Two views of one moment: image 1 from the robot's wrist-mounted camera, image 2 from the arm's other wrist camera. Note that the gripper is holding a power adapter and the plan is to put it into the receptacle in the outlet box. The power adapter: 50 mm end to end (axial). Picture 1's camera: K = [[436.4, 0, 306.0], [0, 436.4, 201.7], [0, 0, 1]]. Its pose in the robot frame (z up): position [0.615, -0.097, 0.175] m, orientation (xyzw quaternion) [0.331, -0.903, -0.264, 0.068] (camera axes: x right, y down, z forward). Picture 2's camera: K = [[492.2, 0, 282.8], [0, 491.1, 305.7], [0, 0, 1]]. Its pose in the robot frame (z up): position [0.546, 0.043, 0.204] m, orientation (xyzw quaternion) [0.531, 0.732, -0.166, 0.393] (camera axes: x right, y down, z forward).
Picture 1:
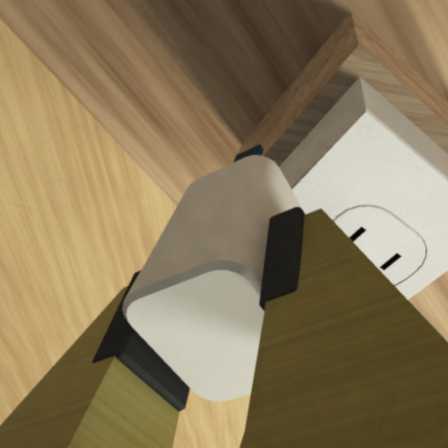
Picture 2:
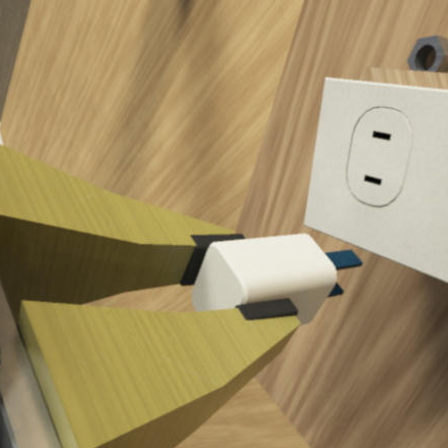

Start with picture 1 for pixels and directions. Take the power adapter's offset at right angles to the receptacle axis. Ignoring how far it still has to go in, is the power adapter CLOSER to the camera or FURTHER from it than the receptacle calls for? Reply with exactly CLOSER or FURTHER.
CLOSER
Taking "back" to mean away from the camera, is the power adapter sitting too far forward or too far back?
too far forward
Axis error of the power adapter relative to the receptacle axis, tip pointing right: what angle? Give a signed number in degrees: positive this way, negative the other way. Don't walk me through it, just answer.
-1
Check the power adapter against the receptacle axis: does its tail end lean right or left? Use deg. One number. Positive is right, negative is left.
1
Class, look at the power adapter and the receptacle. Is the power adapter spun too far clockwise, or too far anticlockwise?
clockwise
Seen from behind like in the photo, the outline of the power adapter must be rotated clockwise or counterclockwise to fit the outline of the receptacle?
counterclockwise
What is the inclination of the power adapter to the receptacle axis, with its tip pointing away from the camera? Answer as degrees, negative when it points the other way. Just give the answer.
1
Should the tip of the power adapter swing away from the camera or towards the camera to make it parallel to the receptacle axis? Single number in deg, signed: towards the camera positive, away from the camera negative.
1
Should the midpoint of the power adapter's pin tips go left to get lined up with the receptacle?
no
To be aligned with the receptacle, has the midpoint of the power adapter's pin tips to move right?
yes
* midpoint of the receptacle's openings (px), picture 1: (373, 249)
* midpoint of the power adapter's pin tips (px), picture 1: (263, 174)
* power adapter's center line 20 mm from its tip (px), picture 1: (251, 221)
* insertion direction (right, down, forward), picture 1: [0.05, -0.52, 0.85]
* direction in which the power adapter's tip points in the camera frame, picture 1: [0.04, -0.51, 0.86]
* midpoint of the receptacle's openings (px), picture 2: (377, 158)
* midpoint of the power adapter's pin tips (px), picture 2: (347, 272)
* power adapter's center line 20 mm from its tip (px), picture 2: (300, 280)
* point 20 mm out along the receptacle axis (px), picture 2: (329, 156)
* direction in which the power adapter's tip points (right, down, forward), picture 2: [0.77, -0.16, 0.62]
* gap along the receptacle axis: 2.9 mm
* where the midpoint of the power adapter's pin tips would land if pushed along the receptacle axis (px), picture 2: (353, 271)
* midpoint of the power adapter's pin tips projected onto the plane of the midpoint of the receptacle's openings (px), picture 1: (265, 168)
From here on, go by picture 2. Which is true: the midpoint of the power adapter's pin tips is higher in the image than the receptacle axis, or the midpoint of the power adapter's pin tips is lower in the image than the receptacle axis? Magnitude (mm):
33.5 mm lower
